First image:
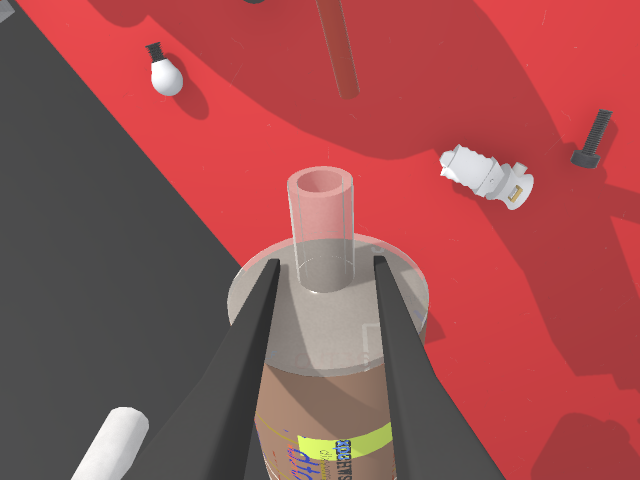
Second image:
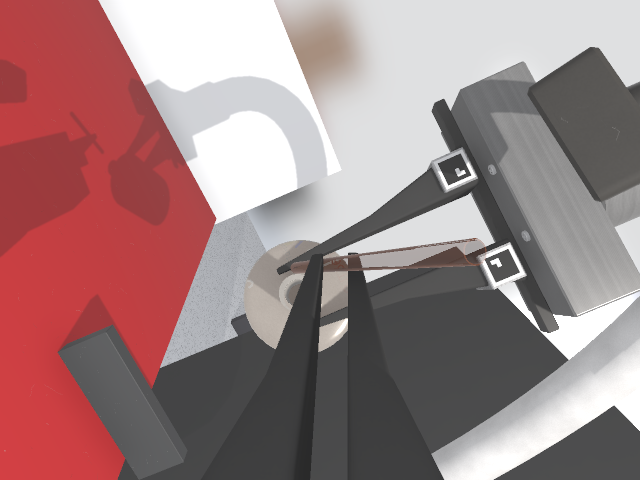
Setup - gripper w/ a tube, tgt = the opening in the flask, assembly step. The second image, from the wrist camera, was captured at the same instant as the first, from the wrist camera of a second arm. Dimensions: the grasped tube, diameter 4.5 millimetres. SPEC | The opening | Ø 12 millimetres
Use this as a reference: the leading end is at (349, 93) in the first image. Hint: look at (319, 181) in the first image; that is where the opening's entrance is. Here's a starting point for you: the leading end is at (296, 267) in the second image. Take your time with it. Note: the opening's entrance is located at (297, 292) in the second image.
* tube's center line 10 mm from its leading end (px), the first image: (339, 50)
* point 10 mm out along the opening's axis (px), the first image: (317, 144)
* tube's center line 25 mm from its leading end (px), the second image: (314, 266)
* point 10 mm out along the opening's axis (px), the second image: (296, 291)
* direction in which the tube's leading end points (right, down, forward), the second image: [-0.31, 0.08, 0.95]
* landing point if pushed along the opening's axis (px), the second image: (298, 273)
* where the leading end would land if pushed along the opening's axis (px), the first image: (351, 186)
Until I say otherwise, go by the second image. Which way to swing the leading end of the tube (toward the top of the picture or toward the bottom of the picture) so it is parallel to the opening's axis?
down
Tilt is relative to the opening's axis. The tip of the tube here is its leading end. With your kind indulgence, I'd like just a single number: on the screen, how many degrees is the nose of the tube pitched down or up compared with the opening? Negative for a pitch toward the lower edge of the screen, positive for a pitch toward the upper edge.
+4°
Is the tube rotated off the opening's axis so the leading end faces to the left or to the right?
left
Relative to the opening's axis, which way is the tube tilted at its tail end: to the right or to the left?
right
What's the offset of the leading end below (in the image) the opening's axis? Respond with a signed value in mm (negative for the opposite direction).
-9
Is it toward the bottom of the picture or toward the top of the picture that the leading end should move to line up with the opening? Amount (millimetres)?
9 mm down
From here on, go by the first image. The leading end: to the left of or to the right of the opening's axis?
right
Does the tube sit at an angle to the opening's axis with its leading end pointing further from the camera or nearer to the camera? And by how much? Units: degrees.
14 degrees further
